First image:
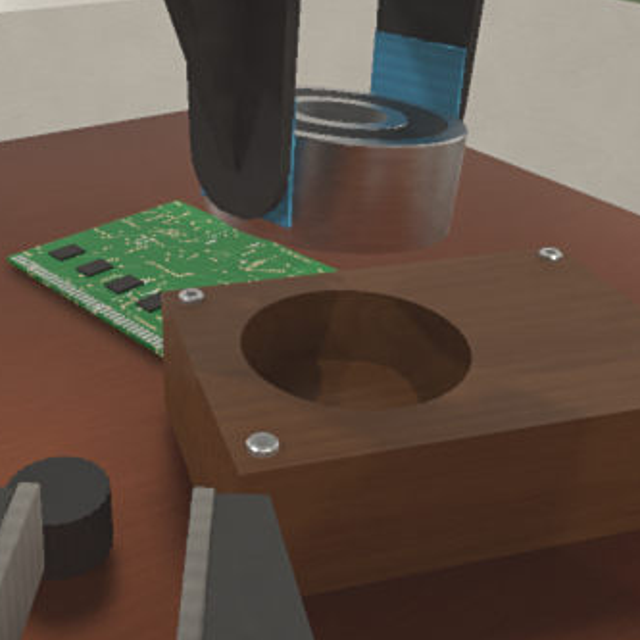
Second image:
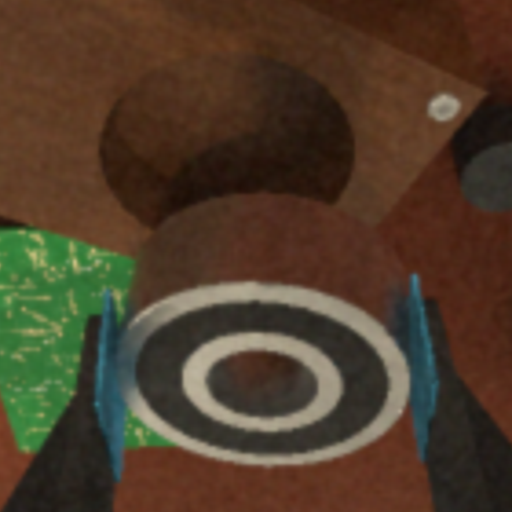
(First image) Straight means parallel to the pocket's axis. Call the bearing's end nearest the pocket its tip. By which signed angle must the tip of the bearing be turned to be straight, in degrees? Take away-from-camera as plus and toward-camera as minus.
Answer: +5°
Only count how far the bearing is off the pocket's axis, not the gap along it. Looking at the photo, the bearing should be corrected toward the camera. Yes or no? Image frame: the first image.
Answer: No
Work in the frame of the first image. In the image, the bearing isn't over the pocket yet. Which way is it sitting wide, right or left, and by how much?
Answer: Left, 7.2 mm
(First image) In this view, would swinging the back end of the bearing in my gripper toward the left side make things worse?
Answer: No
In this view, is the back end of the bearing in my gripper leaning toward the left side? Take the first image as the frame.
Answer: No
